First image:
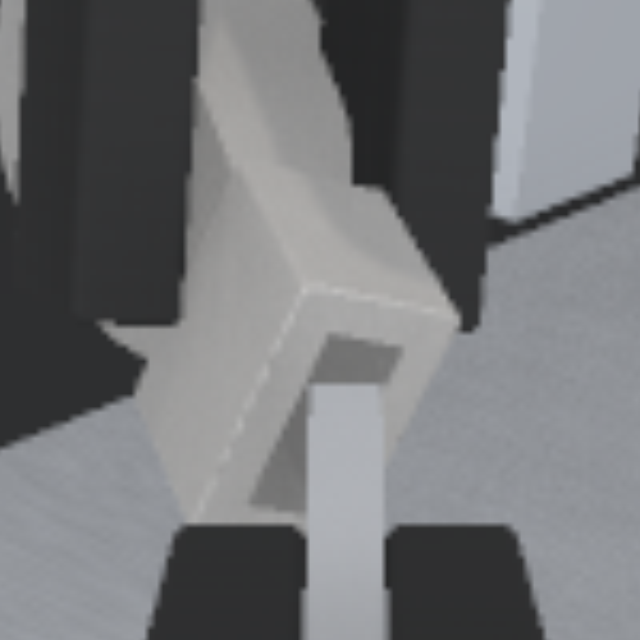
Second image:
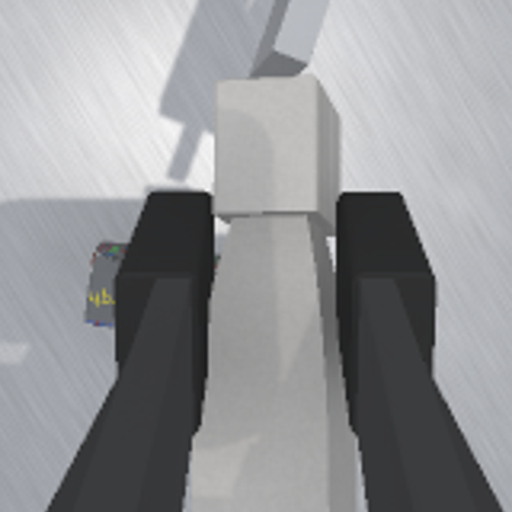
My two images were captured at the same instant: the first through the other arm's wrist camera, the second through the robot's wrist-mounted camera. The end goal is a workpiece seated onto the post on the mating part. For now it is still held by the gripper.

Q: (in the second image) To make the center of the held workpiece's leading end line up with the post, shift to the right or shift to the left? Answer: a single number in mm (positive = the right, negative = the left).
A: -2

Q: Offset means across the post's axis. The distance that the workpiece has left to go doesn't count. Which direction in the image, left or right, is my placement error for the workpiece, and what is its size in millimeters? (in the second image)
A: Right, 2 mm

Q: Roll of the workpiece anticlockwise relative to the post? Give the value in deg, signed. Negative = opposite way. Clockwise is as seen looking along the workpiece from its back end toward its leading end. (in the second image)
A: 25

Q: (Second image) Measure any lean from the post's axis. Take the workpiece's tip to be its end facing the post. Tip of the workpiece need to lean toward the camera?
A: No

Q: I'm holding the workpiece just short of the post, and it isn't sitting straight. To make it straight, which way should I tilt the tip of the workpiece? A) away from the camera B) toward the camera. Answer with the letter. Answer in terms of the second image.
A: A

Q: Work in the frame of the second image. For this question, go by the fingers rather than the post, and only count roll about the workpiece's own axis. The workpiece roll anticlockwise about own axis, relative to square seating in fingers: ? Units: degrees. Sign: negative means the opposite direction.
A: 11

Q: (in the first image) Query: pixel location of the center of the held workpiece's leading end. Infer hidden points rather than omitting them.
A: (324, 428)

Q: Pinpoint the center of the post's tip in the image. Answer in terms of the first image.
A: (345, 463)

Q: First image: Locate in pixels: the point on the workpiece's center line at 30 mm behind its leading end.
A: (219, 220)

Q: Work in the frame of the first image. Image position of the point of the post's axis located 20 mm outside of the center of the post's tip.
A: (345, 310)

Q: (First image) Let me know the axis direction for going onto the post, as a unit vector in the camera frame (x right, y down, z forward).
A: [0.00, 0.66, -0.75]

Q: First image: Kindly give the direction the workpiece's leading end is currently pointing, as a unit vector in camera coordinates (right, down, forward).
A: [0.31, 0.64, -0.71]

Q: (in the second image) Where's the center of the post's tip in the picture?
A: (277, 71)

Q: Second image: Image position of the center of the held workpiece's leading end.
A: (281, 99)

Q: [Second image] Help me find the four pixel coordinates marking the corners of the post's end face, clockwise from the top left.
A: (273, 49), (309, 64), (281, 91), (248, 78)

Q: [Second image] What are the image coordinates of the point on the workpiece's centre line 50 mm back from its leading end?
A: (280, 461)

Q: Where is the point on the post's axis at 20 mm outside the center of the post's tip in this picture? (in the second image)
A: (234, 202)

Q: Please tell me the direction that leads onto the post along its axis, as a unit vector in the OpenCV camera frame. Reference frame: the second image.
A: [0.30, -0.93, 0.22]

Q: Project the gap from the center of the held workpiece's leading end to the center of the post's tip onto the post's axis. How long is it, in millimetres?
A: 4 mm

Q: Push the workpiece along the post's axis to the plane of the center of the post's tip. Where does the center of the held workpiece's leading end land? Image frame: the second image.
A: (289, 75)

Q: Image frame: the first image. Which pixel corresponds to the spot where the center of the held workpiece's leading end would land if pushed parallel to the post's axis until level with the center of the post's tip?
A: (323, 459)
